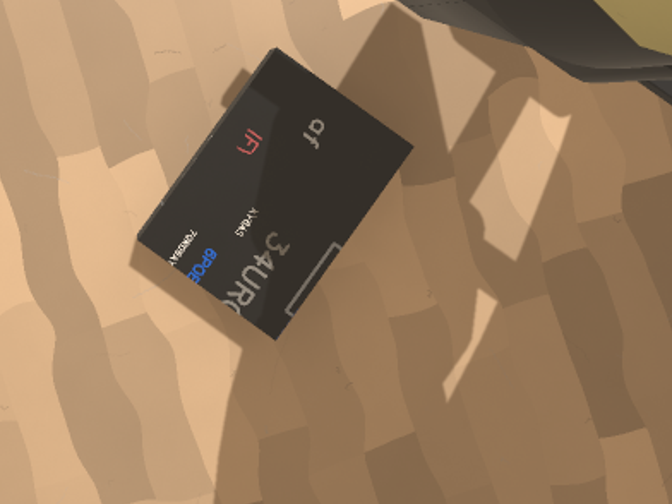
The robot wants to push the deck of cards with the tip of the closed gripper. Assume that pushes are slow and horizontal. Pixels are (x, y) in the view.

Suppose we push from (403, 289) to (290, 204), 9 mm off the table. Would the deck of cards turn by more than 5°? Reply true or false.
false
